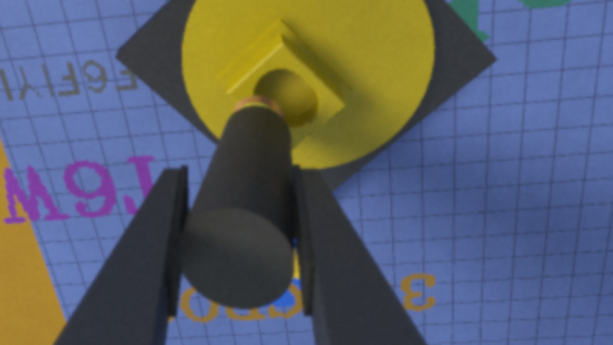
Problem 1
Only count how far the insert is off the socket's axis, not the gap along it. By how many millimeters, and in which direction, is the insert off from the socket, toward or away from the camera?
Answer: 3.1 mm away from the camera

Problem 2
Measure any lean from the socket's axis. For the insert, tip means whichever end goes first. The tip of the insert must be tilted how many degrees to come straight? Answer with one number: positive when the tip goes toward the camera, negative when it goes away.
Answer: -3°

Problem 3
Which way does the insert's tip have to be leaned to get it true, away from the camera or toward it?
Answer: Away

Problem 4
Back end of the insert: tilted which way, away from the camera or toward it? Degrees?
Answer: Away from the camera, 3°

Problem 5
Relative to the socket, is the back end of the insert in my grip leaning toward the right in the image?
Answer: No

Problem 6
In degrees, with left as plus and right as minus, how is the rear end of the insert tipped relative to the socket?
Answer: +7°

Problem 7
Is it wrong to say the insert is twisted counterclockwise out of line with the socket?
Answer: Yes

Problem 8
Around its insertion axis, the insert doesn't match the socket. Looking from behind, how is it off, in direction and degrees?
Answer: Clockwise by 30°

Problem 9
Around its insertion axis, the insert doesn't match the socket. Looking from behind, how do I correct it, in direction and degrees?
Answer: Counter-clockwise by 30°

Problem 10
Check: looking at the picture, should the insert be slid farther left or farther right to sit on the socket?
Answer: Farther right

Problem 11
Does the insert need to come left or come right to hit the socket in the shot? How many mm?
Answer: Right, 6.8 mm

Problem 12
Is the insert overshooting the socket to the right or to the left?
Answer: left

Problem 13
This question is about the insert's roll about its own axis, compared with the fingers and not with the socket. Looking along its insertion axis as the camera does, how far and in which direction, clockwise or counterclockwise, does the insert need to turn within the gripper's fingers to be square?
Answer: It needs to turn 15° clockwise in the fingers.
